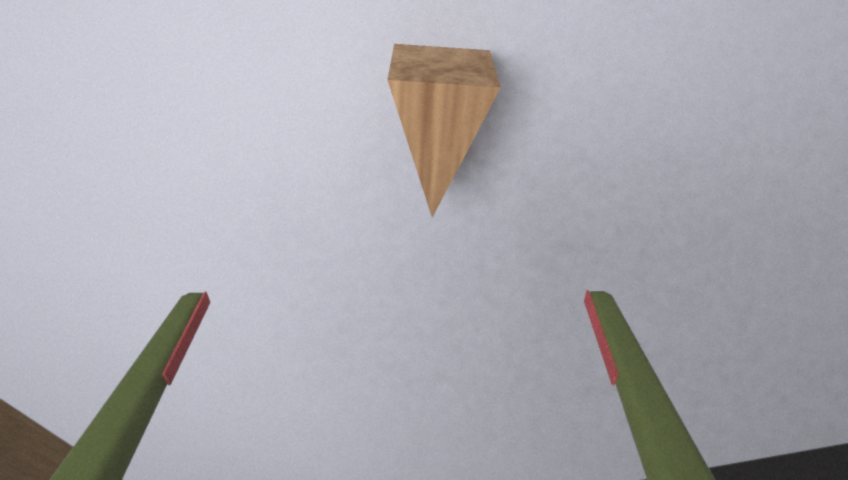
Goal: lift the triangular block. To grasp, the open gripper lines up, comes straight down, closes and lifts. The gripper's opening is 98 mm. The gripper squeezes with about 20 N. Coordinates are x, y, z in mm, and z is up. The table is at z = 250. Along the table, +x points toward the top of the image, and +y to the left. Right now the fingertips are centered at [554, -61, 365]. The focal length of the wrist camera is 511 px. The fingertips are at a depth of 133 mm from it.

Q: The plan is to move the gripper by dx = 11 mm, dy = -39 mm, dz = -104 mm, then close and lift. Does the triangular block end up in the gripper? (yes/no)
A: yes

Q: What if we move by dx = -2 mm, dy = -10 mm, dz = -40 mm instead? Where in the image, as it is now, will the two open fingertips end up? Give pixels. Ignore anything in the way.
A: [282, 215] and [583, 213]

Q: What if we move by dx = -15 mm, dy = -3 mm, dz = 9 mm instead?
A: [224, 359] and [595, 359]

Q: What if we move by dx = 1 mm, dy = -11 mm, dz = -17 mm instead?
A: [267, 252] and [611, 251]

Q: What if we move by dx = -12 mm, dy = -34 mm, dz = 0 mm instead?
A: [344, 329] and [703, 328]
